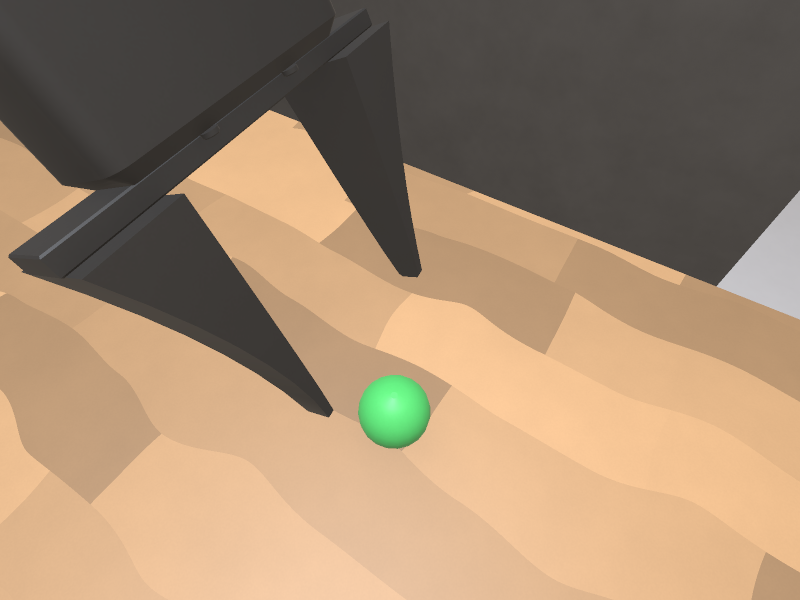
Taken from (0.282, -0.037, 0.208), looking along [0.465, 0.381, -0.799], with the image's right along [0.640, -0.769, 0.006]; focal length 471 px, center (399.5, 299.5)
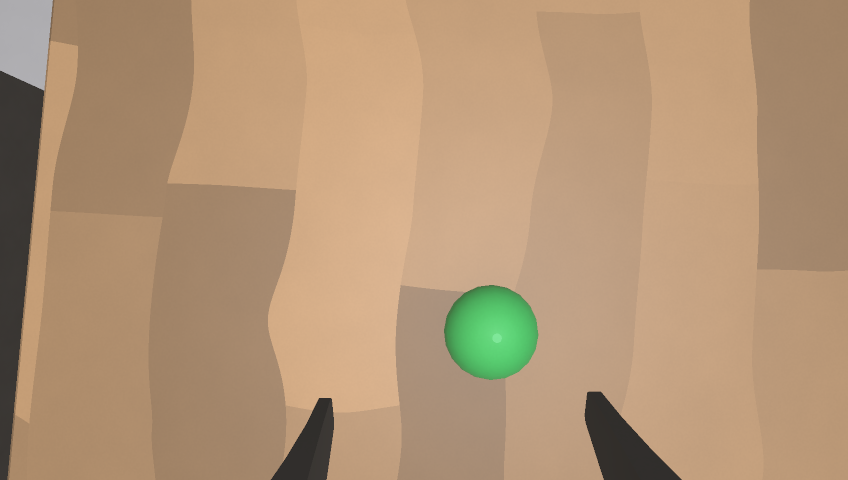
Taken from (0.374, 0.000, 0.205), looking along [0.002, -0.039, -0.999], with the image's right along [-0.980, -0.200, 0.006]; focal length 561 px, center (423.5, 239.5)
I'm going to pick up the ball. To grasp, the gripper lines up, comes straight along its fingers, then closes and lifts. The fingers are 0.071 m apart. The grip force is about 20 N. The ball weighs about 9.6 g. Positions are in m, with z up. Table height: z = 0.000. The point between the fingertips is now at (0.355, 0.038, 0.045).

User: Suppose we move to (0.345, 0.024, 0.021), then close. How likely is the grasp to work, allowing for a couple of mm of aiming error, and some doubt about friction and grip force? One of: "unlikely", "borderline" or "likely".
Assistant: borderline

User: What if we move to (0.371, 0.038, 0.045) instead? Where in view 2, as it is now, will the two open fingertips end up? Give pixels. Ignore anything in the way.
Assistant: (276, 398) and (529, 392)

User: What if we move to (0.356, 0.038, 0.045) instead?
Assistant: (327, 409) and (580, 402)

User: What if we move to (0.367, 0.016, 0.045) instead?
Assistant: (306, 324) and (558, 318)

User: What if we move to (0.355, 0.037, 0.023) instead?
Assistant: (344, 389) and (565, 383)
